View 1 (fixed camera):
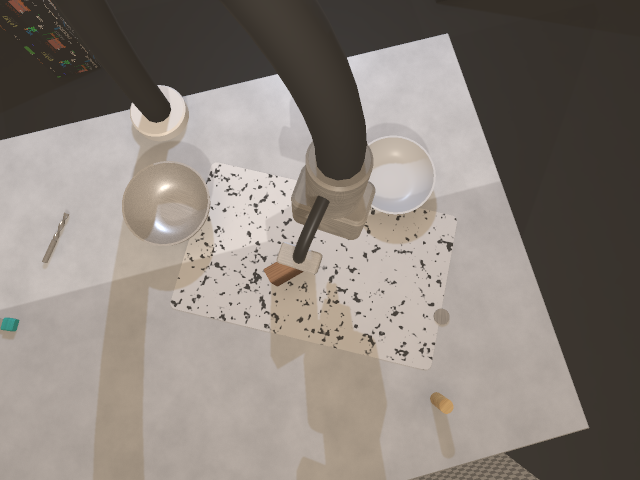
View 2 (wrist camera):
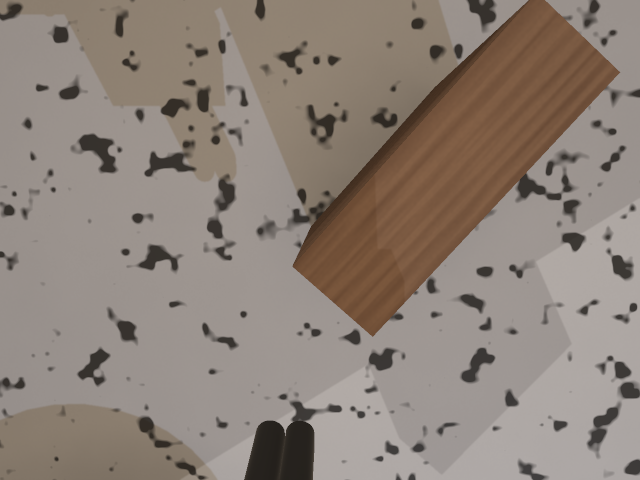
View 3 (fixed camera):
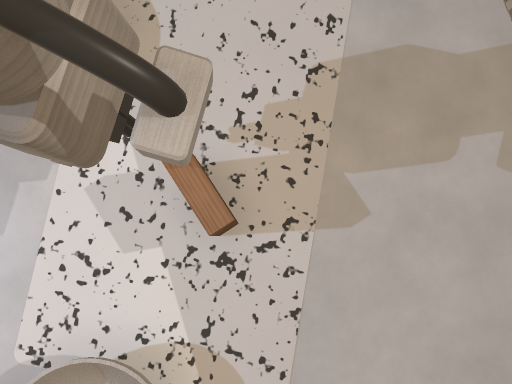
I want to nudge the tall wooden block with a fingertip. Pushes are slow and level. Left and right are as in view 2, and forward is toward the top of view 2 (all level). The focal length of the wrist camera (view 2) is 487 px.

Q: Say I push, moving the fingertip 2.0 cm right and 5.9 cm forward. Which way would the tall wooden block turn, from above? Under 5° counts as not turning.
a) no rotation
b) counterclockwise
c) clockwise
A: c

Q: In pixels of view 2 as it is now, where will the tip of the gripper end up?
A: (365, 206)

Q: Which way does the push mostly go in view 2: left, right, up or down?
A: up

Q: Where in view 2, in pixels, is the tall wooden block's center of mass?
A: (412, 175)
